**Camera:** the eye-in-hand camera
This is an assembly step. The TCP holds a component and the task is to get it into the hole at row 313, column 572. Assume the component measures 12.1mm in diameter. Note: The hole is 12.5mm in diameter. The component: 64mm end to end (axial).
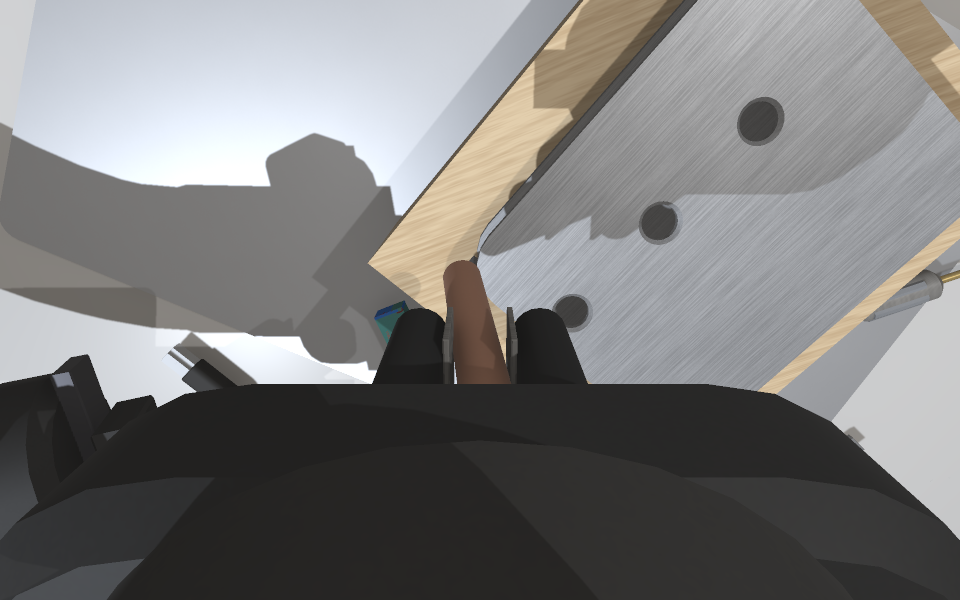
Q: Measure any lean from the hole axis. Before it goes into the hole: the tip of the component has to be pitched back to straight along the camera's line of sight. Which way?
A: Away from the lens

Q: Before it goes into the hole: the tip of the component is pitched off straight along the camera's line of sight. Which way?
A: Toward the lens

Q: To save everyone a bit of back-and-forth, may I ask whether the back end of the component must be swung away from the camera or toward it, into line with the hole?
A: Toward

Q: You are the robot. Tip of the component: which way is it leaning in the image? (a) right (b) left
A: b

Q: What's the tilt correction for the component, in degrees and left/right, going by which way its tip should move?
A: 5° right

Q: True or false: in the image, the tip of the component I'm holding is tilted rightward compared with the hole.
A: False

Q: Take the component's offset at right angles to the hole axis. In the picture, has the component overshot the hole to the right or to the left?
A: It has overshot to the left.

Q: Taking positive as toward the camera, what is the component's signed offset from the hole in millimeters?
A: +28 mm

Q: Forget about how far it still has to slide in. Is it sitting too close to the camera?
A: Yes
